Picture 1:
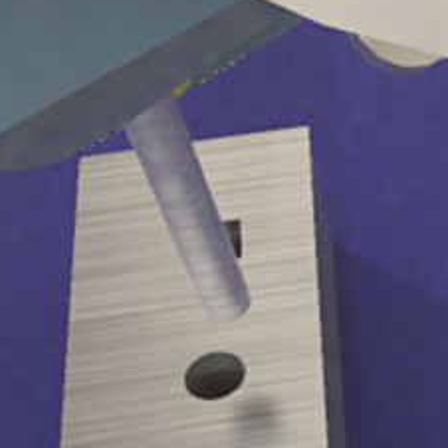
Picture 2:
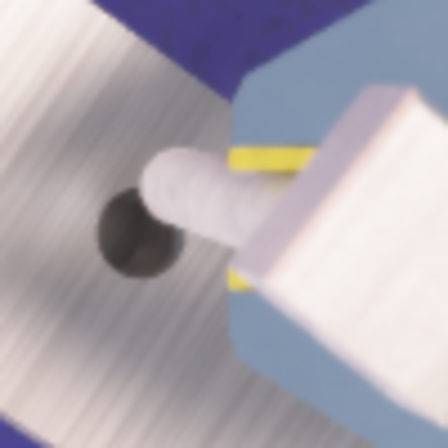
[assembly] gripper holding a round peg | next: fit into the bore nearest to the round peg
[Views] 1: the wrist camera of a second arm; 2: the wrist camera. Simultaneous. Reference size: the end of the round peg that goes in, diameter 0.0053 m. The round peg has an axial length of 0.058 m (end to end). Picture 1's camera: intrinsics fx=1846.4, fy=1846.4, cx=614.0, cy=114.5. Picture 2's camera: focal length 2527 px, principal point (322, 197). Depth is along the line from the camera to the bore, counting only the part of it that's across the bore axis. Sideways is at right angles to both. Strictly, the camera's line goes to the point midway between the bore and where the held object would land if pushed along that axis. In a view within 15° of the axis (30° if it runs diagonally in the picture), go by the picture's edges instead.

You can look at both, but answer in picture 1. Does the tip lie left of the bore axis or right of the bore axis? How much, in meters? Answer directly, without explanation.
right, 0.003 m
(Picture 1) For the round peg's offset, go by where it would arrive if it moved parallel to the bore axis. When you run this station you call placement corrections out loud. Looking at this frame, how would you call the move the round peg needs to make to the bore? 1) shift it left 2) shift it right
1
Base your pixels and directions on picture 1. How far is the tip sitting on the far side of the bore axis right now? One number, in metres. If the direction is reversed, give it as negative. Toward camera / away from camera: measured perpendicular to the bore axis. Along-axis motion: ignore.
0.001
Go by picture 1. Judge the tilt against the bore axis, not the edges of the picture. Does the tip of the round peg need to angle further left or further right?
Further left
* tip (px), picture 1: (227, 305)
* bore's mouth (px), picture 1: (214, 375)
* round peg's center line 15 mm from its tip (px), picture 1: (189, 210)
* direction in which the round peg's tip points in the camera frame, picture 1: [0.10, 0.70, 0.71]
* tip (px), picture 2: (177, 185)
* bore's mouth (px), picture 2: (141, 233)
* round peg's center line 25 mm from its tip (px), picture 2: (263, 210)
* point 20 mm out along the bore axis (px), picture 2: (208, 236)
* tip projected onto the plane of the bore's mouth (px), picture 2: (148, 186)
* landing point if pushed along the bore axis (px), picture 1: (242, 360)
